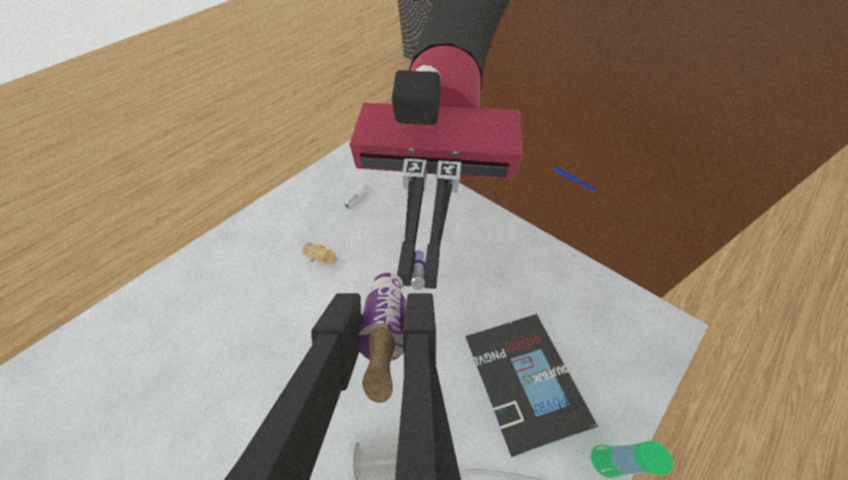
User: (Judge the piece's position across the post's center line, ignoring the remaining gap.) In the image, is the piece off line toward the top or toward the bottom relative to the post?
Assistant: Toward the top
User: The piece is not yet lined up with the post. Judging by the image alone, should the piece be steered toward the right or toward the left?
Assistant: Toward the right
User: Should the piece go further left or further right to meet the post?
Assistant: right
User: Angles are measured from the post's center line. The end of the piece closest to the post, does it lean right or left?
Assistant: It leans left.
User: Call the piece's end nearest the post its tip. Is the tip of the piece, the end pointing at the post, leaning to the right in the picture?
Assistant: No
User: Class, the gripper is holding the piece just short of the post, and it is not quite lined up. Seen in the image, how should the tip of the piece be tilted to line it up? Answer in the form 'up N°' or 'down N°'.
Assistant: down 19°
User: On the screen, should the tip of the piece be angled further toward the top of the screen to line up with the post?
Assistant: No
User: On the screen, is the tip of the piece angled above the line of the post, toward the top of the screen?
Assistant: Yes
